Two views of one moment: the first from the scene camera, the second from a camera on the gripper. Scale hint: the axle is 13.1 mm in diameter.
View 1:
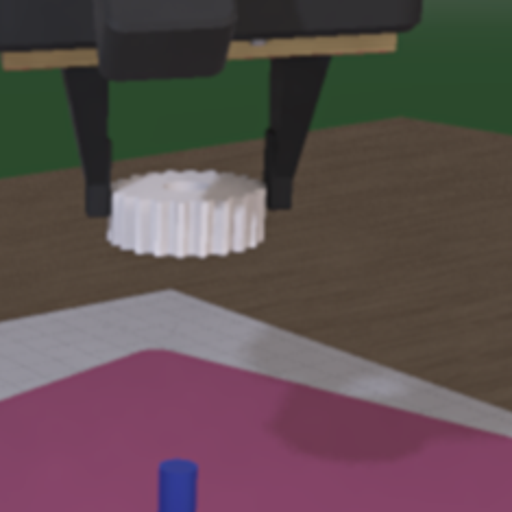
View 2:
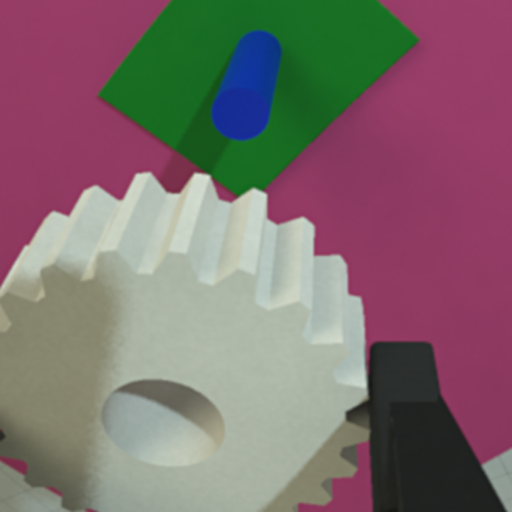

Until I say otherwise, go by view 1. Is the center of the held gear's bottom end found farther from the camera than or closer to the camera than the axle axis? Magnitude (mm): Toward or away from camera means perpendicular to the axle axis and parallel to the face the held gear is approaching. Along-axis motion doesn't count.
0 mm

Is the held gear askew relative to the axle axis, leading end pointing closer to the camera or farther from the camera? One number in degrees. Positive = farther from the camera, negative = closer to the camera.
0
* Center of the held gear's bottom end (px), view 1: [185, 237]
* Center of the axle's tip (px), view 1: [178, 465]
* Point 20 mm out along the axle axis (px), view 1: [179, 410]
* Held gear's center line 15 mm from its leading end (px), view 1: [186, 191]
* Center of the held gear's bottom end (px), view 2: [183, 335]
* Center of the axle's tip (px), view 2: [240, 114]
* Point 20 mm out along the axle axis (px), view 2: [230, 150]
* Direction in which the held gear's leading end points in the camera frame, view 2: [0.00, -0.70, 0.71]
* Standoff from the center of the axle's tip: 79 mm
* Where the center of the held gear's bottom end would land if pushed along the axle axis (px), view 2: [240, 114]
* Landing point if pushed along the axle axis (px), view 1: [178, 465]
